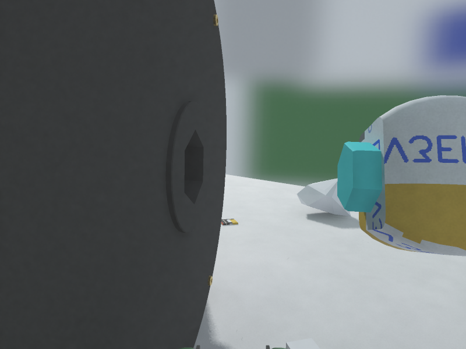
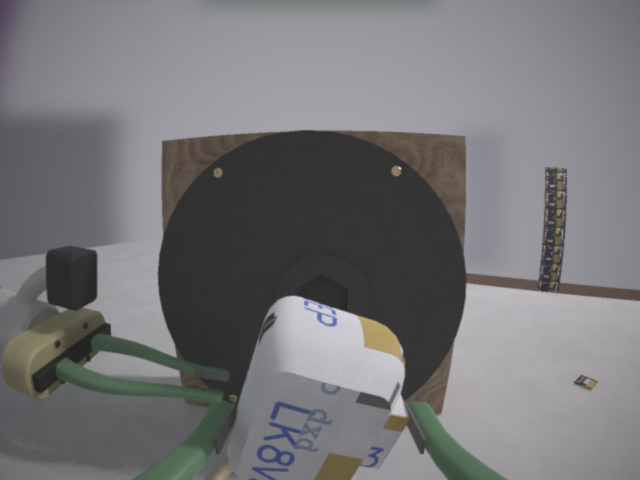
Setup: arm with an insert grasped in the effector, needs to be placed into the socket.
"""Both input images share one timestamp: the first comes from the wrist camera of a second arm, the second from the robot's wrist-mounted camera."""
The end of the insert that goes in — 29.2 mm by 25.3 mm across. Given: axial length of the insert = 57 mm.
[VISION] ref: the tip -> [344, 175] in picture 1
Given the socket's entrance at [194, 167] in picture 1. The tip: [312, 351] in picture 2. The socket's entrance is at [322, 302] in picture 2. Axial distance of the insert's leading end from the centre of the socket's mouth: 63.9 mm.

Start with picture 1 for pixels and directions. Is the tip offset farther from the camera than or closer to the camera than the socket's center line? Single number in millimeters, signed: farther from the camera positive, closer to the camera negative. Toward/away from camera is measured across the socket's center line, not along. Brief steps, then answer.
Picture 1: tip at [344, 175], socket at [194, 167]
Picture 2: tip at [312, 351], socket at [322, 302]
Let g be the gap along the axis, d the offset away from picture 1's camera, and s the offset downward in picture 1
s ≈ 0.1 mm
In picture 1 it looks 61.2 mm out along the axis: 0.96 g + 0.28 d = 61.2
In picture 2 it looks -0.9 mm across the axis (right is positive): 1.0 d + 0.02 s = -0.9
Solving: g = 64.0 mm, d = -0.9 mm
=> -0.9

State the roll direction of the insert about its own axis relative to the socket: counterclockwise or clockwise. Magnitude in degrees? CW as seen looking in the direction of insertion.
19° clockwise

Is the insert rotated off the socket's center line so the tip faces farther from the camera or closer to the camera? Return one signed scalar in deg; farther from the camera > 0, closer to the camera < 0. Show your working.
Tip at [344, 175]
30 mm back along its center line: [421, 179]
If it were straight, that would be at [423, 179]
The difference has a component of 1.9 px farther from the camera
At about 1.12 px/mm, that's 1.9 / 1.12 = 1.7 mm
Its tail end leans asin(1.7 / 30) = 3° that way, so its tip points closer to the camera
=> -3

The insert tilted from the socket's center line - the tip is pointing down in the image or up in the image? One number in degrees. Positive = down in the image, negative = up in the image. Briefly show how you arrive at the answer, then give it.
Tip at [344, 175]
30 mm back along its center line: [421, 179]
If it were straight, that would be at [423, 179]
The difference has a component of 0.4 px up in the image
At about 2.5 px/mm, that's 0.4 / 2.5 = 0.2 mm
Its tail end leans asin(0.2 / 30) = 0° that way
=> 0

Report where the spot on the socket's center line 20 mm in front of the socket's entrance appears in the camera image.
[239, 169]

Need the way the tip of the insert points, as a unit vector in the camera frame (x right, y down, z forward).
[-0.99, -0.05, 0.10]

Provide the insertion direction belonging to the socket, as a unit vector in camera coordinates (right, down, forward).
[-0.99, -0.05, 0.16]

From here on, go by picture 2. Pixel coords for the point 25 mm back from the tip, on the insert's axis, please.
[310, 384]

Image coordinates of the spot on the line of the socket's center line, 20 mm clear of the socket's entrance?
[320, 313]

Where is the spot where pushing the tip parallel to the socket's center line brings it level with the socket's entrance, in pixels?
[320, 302]

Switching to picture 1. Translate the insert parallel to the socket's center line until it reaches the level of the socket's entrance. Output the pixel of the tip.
[194, 167]
